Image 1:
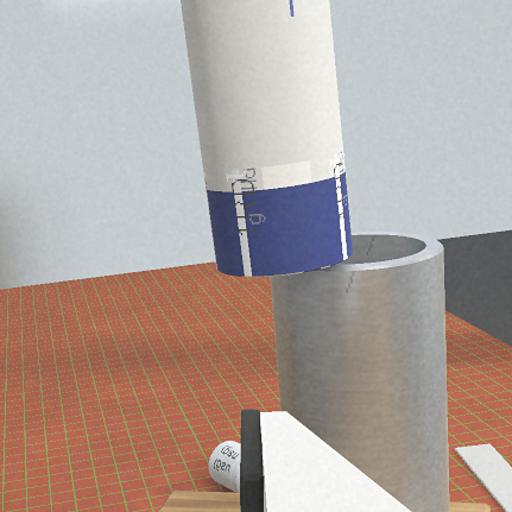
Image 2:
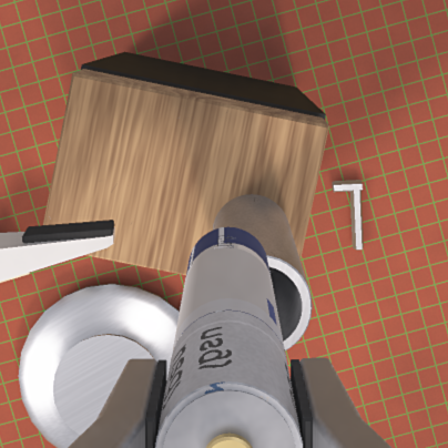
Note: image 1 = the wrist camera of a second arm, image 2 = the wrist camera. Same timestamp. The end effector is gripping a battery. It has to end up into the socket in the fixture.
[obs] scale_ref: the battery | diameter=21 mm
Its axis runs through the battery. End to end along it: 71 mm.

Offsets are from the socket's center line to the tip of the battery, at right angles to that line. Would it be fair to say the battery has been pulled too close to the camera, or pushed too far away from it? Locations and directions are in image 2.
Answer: pulled
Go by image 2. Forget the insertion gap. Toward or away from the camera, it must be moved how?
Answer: Away from the camera
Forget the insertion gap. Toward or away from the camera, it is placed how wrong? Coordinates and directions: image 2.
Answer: Too much toward the camera
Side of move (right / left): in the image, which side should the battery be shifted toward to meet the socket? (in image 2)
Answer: Right
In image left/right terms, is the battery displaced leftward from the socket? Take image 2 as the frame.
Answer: Yes
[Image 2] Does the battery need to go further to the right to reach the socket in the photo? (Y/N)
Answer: Y
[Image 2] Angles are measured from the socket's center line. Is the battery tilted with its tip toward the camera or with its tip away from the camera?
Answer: It's tilted 3° with its tip away from the camera.
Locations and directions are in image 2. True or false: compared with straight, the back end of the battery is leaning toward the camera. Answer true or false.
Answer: true
